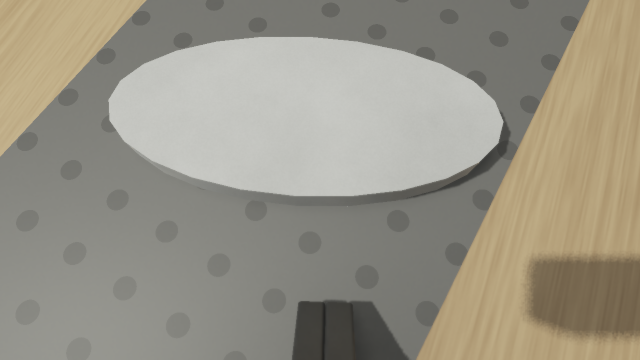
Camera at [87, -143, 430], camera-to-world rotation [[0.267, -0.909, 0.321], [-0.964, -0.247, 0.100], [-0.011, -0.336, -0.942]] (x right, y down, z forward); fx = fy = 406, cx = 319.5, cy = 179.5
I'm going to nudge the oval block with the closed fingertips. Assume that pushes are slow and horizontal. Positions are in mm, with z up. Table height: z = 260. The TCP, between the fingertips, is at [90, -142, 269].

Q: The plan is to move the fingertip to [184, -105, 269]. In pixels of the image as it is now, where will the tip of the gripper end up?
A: [299, 86]

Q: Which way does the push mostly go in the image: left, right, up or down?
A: up

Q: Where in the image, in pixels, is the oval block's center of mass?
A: [303, 118]

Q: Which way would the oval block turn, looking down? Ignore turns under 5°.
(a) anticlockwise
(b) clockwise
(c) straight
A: c
